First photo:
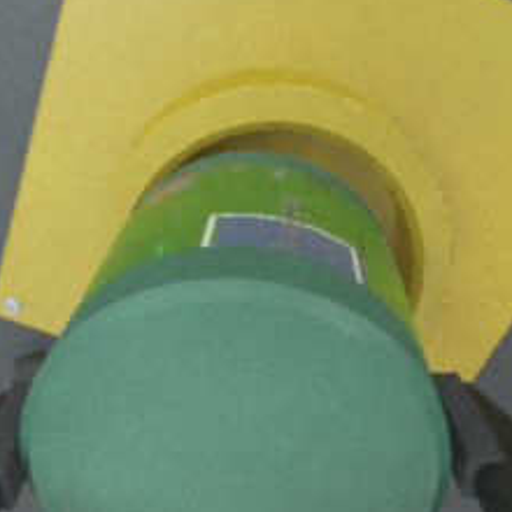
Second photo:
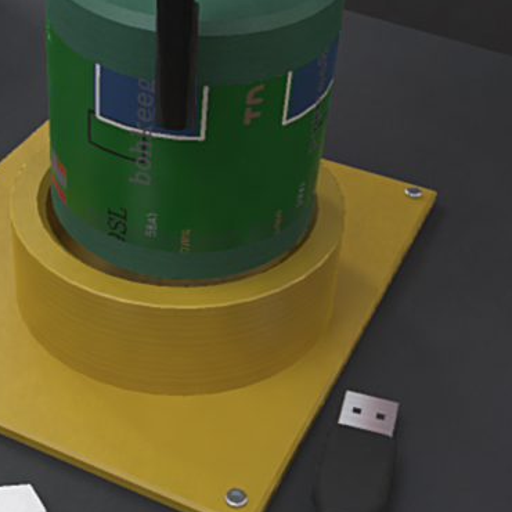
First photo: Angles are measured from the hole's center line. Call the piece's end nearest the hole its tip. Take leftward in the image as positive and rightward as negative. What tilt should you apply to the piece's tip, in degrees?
3.2°
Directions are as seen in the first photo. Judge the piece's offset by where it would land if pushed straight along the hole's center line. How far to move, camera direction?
1.1 mm toward the camera.
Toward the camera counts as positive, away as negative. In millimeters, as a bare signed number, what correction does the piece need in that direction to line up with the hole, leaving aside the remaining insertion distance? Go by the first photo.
1.1
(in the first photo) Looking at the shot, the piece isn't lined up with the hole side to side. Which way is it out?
Left
